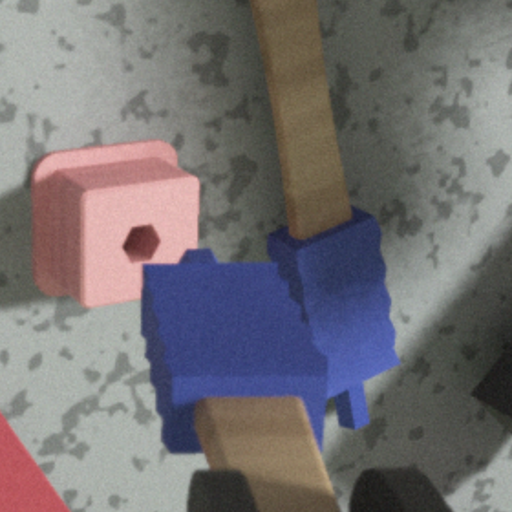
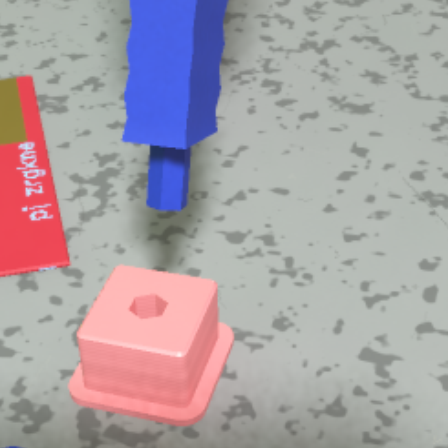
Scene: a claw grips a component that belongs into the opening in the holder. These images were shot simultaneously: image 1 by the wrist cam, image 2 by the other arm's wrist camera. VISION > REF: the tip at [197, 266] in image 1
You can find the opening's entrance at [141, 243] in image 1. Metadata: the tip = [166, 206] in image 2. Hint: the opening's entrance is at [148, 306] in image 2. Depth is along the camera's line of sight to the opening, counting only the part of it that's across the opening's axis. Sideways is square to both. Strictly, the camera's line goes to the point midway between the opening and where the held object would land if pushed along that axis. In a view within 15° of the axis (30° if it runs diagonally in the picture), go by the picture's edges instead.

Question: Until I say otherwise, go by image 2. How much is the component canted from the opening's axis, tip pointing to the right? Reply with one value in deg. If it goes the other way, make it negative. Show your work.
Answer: Tip at [166, 206]
20 mm back along its center line: [178, 34]
If it were straight, that would be at [157, 52]
The difference has a component of 23.8 px to the right
At about 9.13 px/mm, that's 23.8 / 9.13 = 2.6 mm
Its tail end leans asin(2.6 / 20) = 7° that way, so its tip points to the left
=> -7
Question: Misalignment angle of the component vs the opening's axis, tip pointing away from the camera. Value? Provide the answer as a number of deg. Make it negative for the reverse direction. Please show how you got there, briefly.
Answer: If it were straight, the component would be seen about 55° from end-on
It's seen about 76° from end-on
Its tail end leans 76 - 55 = 21° further from the camera, so its tip points nearer to the camera
=> -21
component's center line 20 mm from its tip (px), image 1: [226, 350]
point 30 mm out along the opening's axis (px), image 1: [283, 345]
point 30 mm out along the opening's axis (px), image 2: [131, 99]
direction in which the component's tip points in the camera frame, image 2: [-0.06, 0.95, 0.32]
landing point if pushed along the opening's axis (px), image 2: [172, 304]
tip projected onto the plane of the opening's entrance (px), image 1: [132, 221]
